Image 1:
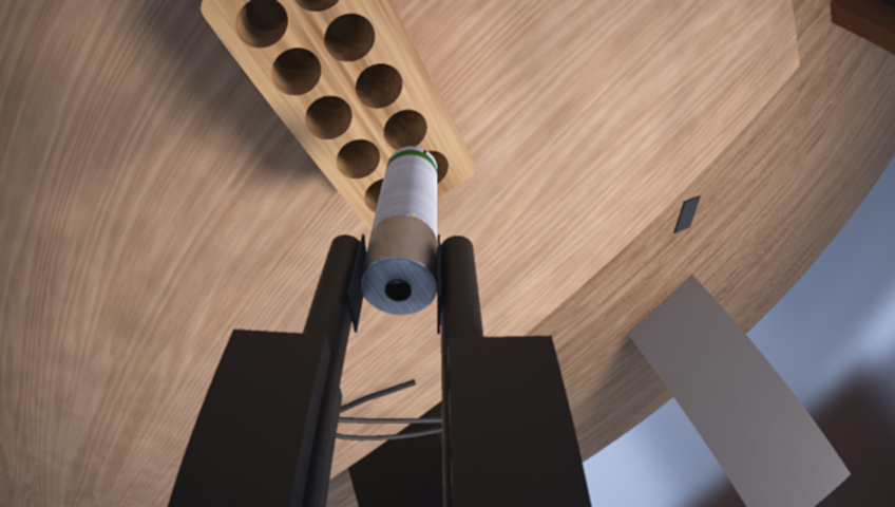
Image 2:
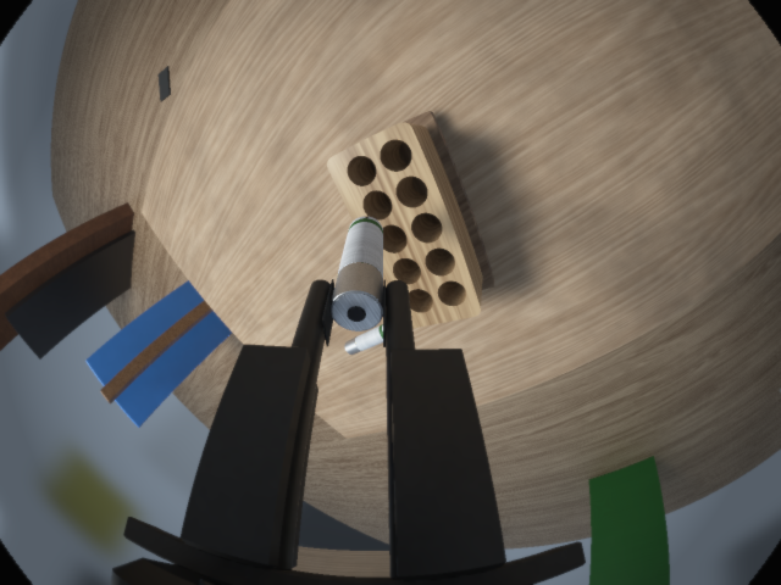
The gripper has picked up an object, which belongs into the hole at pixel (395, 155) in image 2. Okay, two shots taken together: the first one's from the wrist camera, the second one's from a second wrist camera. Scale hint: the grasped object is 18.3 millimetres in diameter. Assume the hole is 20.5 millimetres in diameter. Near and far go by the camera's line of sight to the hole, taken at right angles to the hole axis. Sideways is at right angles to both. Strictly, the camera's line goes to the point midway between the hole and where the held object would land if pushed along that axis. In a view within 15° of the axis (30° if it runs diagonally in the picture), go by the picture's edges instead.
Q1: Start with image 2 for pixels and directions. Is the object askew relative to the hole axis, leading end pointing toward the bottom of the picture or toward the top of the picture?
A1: Up
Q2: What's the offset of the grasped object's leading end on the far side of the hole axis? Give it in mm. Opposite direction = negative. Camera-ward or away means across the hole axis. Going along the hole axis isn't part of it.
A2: 22
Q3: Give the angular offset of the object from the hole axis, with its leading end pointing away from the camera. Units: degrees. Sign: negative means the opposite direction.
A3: 13
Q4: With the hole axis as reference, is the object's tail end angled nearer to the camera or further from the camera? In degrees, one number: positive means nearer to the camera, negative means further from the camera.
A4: 13
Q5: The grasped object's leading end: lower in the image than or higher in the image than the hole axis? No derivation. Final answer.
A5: Lower
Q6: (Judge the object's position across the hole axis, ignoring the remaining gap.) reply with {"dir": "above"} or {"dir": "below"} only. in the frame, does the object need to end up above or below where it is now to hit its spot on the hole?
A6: {"dir": "above"}
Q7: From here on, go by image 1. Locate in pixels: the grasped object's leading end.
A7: [411, 169]
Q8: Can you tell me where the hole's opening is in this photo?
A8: [384, 196]
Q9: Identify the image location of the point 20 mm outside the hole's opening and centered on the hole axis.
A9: [394, 219]
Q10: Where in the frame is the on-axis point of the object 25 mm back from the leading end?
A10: [407, 203]
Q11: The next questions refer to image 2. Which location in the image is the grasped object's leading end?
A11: [366, 231]
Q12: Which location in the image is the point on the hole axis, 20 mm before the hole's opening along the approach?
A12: [385, 157]
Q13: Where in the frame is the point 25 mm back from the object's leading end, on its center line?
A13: [363, 254]
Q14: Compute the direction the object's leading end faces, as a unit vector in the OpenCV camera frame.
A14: [-0.02, -0.60, 0.80]
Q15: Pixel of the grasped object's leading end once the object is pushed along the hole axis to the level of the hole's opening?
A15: [389, 212]
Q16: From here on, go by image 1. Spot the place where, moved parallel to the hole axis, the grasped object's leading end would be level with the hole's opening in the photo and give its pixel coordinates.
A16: [386, 125]
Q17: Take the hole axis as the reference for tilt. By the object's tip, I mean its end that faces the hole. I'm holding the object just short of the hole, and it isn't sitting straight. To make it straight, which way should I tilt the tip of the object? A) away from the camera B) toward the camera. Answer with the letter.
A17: B
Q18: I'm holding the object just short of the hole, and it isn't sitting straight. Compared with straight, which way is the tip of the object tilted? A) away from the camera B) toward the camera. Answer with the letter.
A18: A
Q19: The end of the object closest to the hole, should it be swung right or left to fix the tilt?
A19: It should be swung left.
